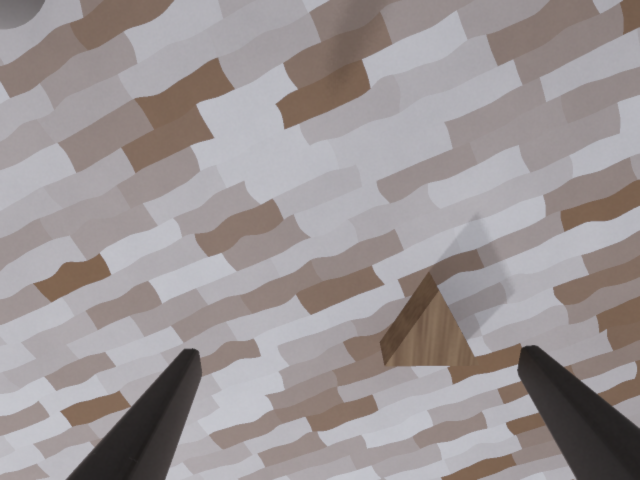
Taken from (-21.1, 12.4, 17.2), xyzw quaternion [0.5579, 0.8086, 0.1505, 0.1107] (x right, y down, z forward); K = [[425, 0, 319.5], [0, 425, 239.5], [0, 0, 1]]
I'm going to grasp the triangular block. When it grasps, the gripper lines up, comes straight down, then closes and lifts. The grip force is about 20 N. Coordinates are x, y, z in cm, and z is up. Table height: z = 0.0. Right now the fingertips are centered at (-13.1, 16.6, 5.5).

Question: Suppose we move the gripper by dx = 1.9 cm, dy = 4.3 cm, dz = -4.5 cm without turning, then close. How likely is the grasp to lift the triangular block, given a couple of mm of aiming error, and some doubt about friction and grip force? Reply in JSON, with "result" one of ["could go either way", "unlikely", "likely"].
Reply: {"result": "likely"}

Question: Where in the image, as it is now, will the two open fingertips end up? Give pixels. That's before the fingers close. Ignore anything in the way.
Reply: (307, 360) and (539, 358)
